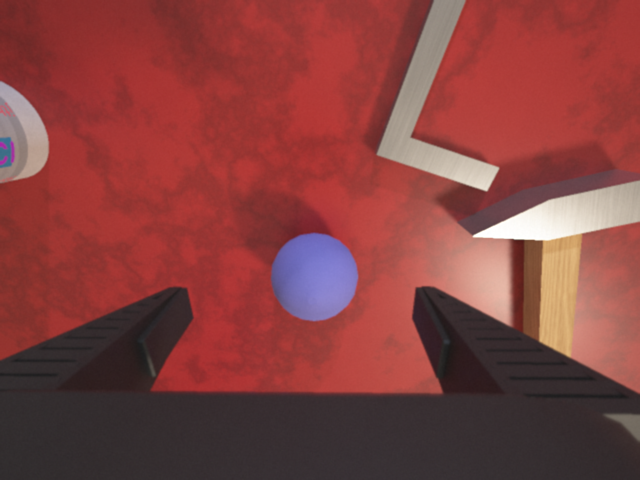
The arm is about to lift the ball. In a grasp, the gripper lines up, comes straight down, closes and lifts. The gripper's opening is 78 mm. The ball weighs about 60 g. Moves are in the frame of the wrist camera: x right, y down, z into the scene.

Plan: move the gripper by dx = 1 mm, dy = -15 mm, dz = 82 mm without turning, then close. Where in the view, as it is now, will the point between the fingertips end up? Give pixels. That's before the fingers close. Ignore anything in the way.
(311, 250)

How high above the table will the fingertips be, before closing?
35 mm

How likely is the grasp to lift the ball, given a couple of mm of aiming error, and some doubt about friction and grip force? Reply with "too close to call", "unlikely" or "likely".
unlikely
